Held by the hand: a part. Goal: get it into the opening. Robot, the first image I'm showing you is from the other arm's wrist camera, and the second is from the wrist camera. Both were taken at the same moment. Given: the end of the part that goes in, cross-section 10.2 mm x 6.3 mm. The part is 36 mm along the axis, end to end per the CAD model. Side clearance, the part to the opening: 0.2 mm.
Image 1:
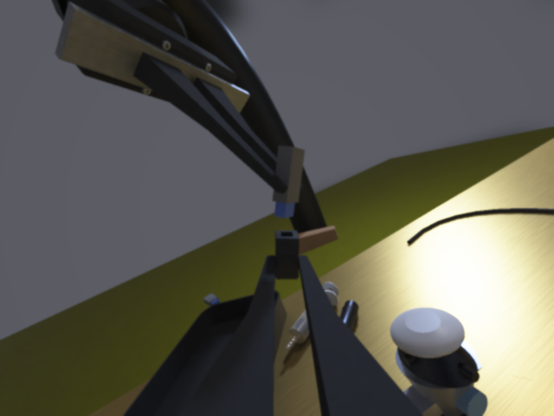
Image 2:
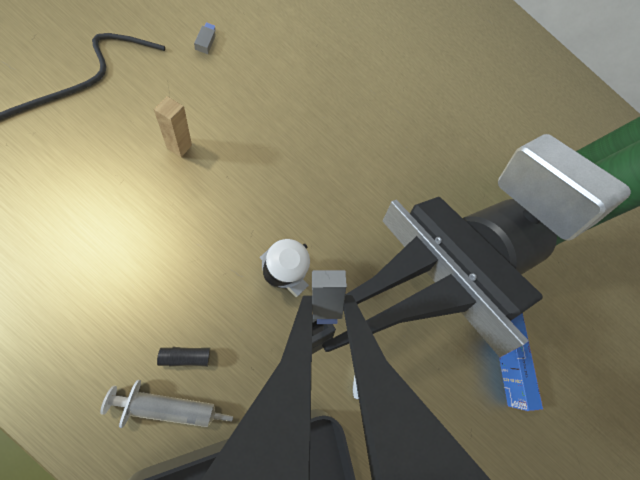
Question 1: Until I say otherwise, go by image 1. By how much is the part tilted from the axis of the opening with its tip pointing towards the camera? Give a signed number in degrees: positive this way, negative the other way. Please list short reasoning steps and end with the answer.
If it were straight, the part would be seen about 79° from end-on
It's seen about 80° from end-on
Its back end leans 80 - 79 = 1° away from the camera, so its tip points towards the camera
Answer: 1

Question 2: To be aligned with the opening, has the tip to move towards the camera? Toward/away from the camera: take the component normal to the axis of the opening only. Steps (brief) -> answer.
Image 1: tip at (283, 216), opening at (286, 234)
Image 2: tip at (327, 318), opening at (317, 326)
Let g be the gap along the axis, d the offset away from image 1's camera, and s the offset to the right in image 1
s ≈ -1.7 mm
In image 1 it looks 9.7 mm out along the axis: 0.96 g + 0.26 d = 9.7
In image 2 it looks 4.1 mm across the axis (right is positive): -0.78 d - 0.63 s = 4.1
Solving: g = 11.2 mm, d = -3.9 mm
Answer: No

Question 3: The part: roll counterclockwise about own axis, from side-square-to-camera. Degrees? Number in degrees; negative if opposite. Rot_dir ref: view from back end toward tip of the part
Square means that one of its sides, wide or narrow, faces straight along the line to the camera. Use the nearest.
-27

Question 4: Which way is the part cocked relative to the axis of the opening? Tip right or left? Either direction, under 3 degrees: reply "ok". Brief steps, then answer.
Tip at (283, 216)
30 mm back along its center line: (290, 160)
If it were straight, that would be at (284, 159)
The difference has a component of 6.6 px right
At about 1.91 px/mm, that's 6.6 / 1.91 = 3.5 mm
Its back end leans asin(3.5 / 30) = 7° that way, so its tip points left
Answer: Left

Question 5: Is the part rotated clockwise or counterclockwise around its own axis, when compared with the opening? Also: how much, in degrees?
30 degrees clockwise

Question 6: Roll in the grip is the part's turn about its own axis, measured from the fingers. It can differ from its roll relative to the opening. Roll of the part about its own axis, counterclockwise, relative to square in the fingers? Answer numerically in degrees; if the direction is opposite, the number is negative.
0
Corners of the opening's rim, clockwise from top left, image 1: (280, 231), (292, 231), (293, 236), (281, 236)
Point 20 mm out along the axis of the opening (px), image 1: (287, 198)
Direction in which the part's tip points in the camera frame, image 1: [-0.11, 0.98, 0.15]
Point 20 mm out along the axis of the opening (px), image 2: (320, 312)
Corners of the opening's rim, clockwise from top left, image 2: (305, 326), (322, 317), (328, 327), (311, 336)
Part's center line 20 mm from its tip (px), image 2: (328, 298)
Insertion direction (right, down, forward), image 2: [-0.08, 0.59, 0.80]
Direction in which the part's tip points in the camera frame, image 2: [-0.01, 0.66, 0.75]
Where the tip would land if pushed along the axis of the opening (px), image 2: (325, 326)
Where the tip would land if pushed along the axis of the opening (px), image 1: (283, 236)

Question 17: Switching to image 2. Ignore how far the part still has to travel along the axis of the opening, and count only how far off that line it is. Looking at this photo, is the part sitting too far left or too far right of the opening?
It's sitting too far right.

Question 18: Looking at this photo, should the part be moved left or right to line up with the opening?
It should be moved left.

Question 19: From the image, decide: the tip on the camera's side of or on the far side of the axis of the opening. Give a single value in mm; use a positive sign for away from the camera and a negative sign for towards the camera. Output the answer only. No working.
1.3

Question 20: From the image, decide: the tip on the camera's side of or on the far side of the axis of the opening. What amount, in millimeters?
1.3 mm to the far side
